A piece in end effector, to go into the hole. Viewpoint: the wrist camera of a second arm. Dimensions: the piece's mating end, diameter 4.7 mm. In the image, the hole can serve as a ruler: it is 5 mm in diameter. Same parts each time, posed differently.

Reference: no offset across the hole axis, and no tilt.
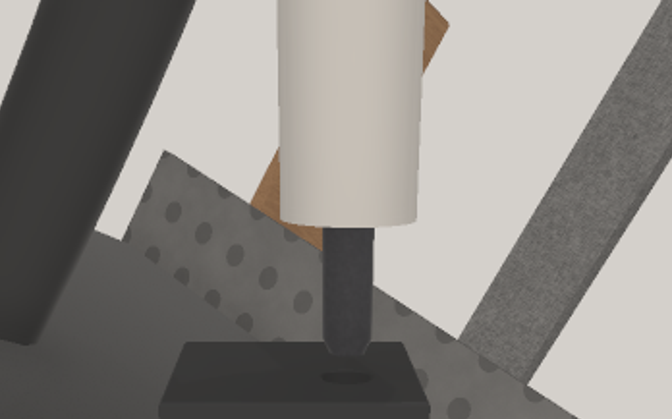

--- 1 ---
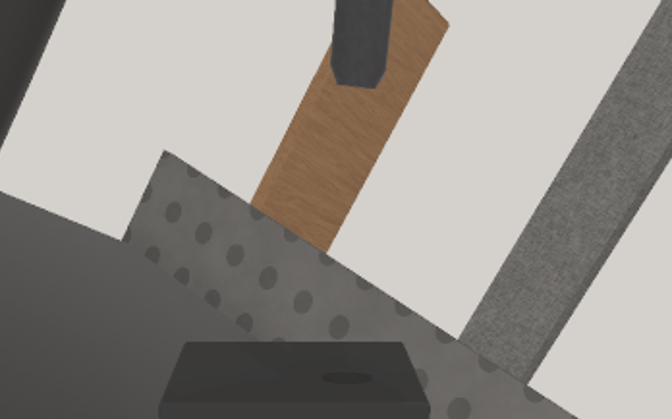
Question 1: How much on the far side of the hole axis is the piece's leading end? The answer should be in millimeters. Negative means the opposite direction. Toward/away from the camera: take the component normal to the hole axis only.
-1.8
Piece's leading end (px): [356, 86]

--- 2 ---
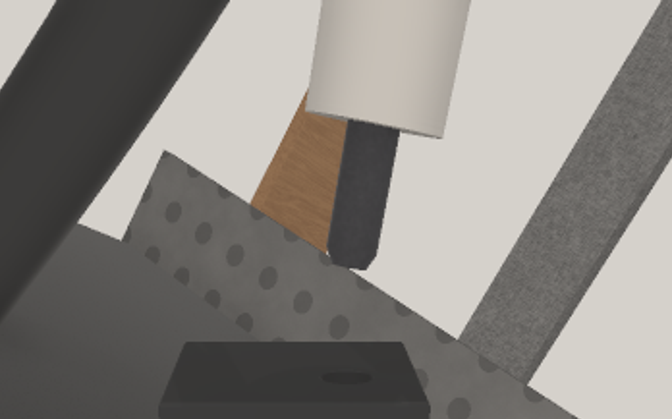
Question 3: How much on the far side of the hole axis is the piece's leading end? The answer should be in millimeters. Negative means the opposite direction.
0.0
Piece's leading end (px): [348, 266]

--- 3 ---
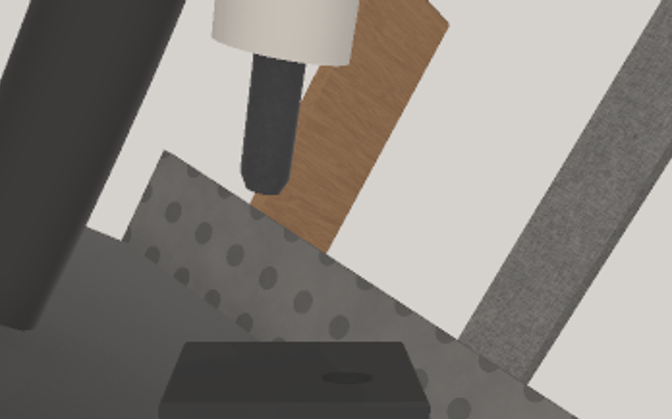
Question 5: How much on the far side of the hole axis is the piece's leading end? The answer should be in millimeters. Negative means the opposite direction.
6.6
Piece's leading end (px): [262, 190]

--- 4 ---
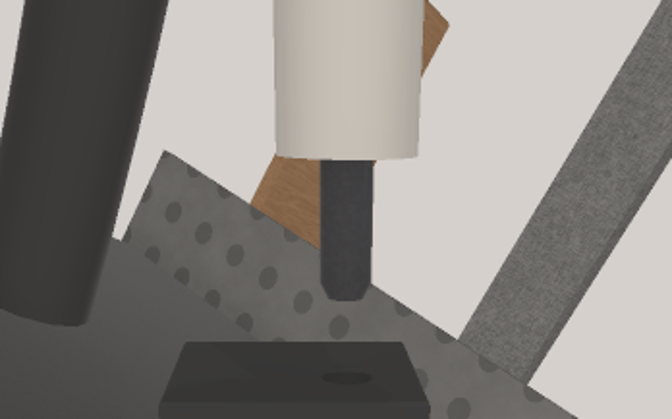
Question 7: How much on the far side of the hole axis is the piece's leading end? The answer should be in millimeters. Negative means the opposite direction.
-1.6
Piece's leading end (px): [345, 297]

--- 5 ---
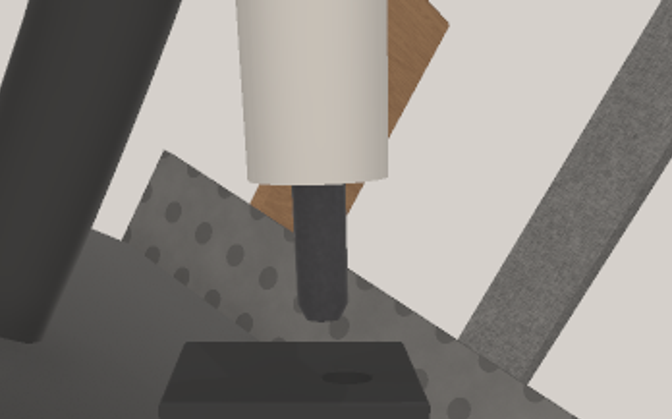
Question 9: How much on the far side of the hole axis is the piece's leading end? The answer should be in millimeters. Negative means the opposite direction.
-1.7
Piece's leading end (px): [323, 318]

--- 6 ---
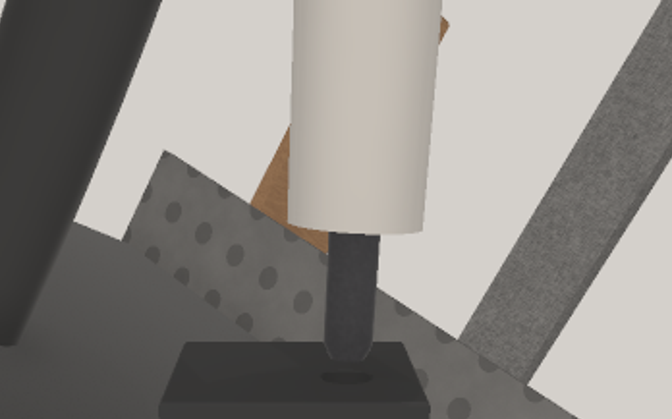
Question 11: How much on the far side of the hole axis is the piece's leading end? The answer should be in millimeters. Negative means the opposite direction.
-0.1
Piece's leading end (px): [347, 357]

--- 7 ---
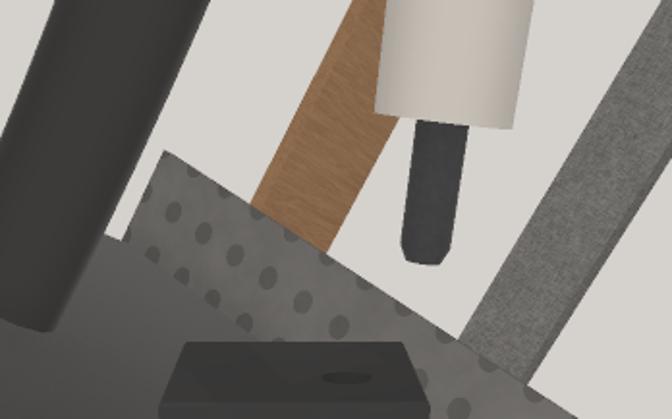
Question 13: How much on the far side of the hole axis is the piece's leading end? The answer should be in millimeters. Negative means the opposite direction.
2.0
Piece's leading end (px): [422, 261]
